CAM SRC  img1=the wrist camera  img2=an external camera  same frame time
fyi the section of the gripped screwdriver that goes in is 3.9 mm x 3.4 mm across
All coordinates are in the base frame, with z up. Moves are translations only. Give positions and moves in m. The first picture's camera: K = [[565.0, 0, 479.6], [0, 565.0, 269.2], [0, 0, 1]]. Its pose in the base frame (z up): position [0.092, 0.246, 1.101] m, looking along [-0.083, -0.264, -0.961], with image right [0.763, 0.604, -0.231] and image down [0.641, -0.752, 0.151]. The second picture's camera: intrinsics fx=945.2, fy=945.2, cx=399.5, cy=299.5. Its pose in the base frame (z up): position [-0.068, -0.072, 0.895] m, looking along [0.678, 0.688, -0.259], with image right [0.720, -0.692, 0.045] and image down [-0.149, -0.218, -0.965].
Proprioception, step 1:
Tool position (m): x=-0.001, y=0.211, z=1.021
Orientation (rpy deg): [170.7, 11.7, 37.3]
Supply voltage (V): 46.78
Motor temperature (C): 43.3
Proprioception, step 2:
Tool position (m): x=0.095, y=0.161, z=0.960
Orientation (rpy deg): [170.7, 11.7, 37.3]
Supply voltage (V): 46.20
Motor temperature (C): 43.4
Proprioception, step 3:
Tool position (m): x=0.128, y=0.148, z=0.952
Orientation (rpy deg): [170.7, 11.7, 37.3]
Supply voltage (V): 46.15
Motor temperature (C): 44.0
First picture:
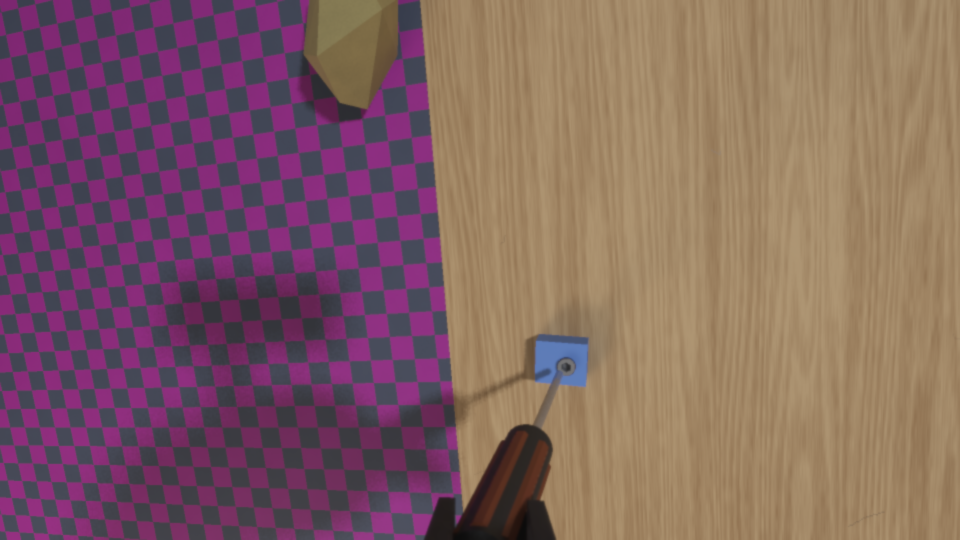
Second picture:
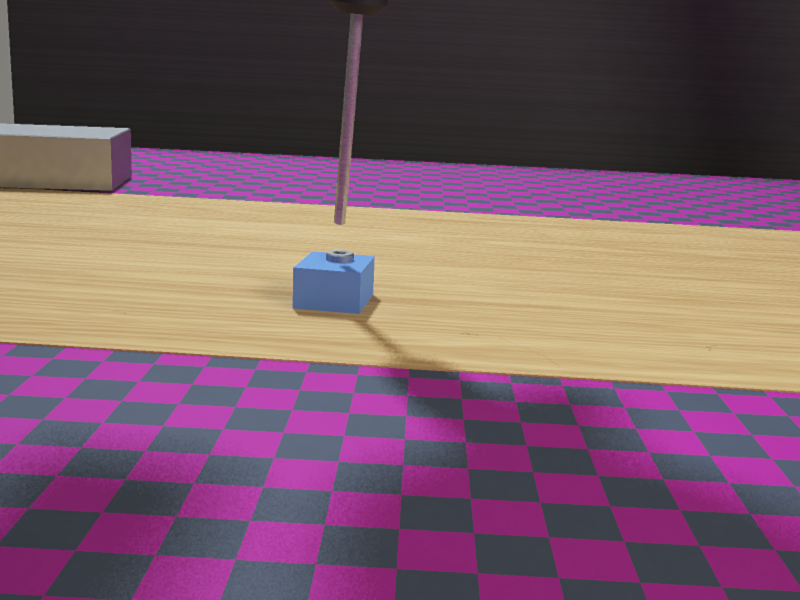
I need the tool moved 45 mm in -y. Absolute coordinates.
x=0.128, y=0.103, z=0.952

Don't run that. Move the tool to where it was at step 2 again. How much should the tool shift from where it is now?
x=-0.033, y=0.013, z=0.008
